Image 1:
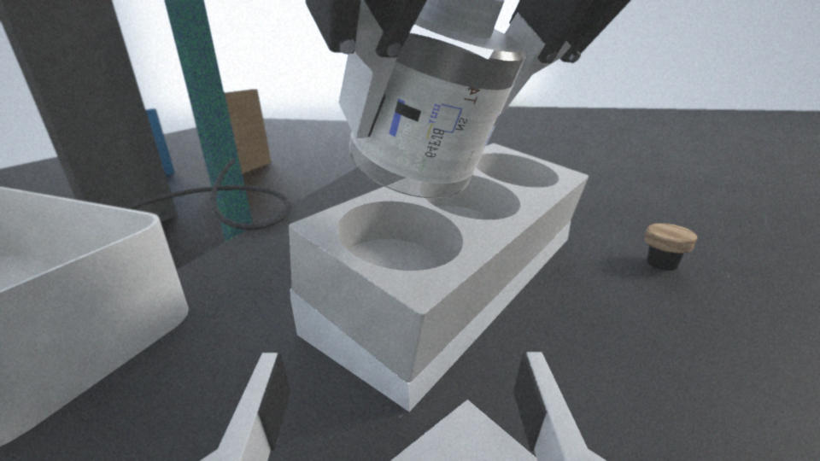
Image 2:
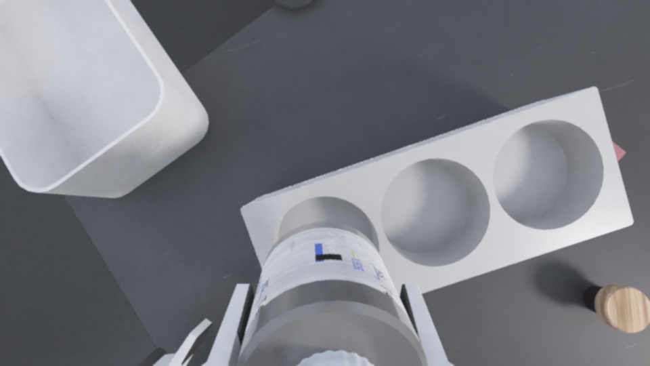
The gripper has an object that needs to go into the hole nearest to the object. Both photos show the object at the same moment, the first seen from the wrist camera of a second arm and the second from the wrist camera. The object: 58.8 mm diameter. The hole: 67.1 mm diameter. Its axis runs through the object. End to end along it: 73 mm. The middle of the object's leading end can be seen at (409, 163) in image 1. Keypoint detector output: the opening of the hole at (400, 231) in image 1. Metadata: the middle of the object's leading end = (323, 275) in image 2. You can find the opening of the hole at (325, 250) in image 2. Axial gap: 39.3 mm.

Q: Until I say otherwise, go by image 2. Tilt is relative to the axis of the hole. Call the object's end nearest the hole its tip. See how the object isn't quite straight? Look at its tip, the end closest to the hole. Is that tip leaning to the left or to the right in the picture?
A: Left
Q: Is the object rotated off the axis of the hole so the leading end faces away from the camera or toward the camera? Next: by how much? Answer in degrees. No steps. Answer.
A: 10.7° toward
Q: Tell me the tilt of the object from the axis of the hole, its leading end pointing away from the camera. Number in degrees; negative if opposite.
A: -10.7
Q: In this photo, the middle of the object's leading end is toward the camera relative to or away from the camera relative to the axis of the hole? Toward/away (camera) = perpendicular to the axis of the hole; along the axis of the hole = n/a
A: away
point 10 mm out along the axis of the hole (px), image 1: (402, 214)
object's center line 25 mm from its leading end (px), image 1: (425, 113)
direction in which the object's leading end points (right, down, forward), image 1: [-0.26, 0.75, 0.62]
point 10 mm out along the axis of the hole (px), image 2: (325, 255)
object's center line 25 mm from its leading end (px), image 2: (326, 309)
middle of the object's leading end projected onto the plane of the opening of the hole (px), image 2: (323, 251)
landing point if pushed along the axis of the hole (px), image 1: (400, 232)
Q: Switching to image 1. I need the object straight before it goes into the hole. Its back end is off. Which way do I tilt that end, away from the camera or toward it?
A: Away from the camera.
